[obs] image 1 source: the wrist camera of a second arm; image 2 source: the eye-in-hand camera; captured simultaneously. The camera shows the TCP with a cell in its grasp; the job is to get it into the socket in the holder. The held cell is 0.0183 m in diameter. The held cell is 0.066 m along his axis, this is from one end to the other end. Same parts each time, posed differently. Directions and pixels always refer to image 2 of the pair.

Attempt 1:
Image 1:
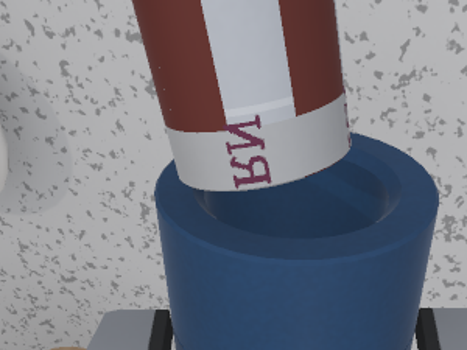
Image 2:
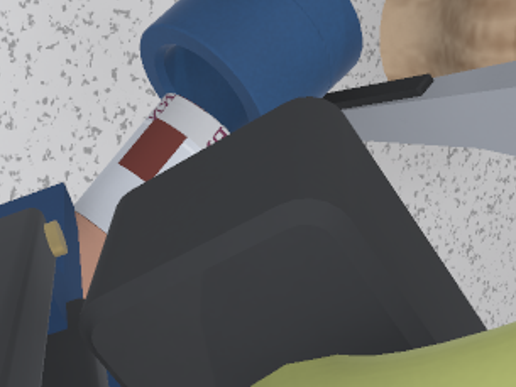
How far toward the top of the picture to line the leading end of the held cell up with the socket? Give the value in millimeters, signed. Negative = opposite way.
4.5
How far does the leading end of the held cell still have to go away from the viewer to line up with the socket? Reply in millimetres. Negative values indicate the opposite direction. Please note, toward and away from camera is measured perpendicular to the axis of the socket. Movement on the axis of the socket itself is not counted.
2.4
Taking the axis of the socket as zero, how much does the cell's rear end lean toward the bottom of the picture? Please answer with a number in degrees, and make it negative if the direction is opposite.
7
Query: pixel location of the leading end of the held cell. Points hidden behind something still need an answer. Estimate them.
[205, 124]

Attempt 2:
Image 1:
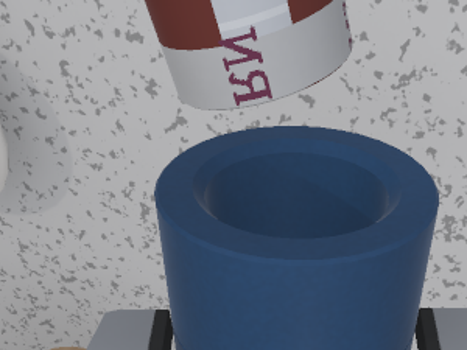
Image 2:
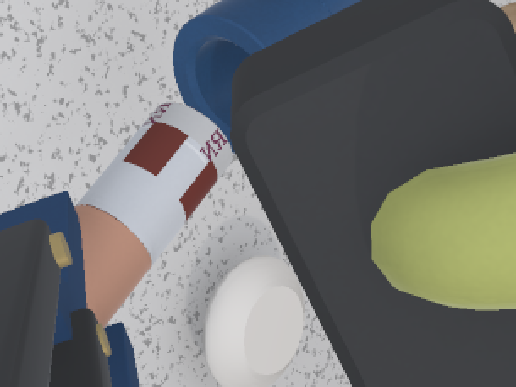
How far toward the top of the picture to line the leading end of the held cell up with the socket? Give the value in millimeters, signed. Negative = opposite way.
3.3
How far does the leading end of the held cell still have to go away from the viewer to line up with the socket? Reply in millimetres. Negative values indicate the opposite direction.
-1.7
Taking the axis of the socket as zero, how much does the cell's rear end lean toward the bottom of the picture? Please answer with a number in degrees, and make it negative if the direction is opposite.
14
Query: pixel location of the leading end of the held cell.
[193, 135]
